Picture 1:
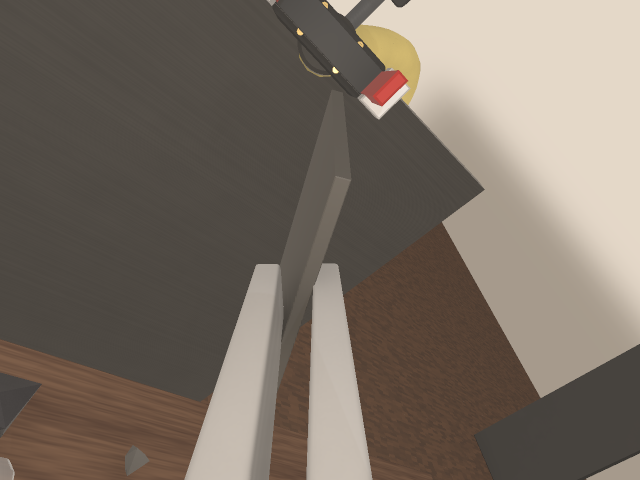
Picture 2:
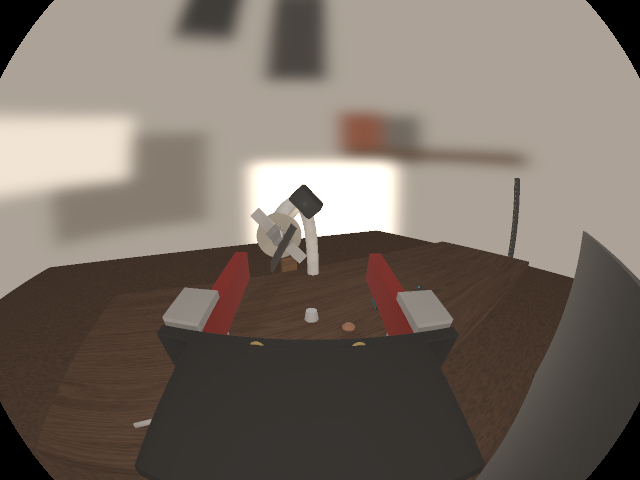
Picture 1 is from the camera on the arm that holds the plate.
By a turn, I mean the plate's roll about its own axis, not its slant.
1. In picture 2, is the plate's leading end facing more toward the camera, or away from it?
toward
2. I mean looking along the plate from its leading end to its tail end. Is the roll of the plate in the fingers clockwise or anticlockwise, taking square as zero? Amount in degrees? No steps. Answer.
17 deg anticlockwise
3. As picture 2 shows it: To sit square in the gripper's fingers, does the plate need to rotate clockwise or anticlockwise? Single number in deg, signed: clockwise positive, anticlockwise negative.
17
